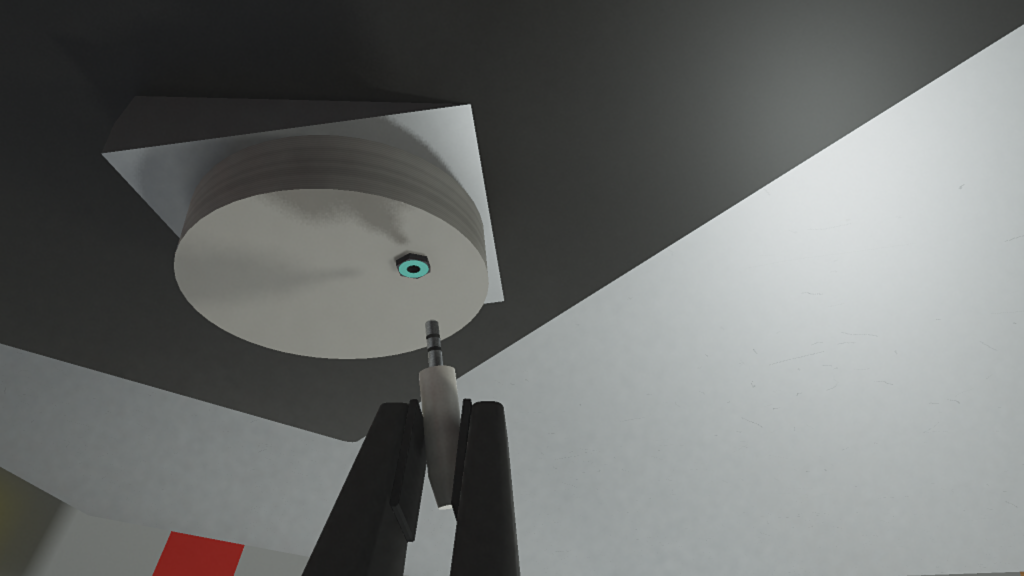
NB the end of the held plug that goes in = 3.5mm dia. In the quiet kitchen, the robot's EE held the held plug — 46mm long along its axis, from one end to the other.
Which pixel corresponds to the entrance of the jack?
[413, 269]
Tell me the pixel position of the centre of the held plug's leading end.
[431, 321]
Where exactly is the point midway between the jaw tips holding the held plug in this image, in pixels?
[446, 419]
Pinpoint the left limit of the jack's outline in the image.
[406, 269]
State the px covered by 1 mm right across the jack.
3.7
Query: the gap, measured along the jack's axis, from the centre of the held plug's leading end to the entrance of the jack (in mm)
15.6
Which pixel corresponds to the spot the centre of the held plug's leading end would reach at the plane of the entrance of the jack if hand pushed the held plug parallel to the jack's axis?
[430, 272]
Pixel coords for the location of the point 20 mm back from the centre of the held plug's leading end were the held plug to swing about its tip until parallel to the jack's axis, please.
[433, 393]
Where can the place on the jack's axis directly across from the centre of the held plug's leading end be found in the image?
[413, 318]
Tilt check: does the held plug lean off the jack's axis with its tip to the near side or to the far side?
Near side
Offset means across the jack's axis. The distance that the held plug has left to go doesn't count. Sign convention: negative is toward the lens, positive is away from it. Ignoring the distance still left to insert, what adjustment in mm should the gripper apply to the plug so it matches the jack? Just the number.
-1.7
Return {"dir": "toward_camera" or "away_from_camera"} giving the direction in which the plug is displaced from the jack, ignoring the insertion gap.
{"dir": "away_from_camera"}
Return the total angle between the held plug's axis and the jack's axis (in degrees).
6
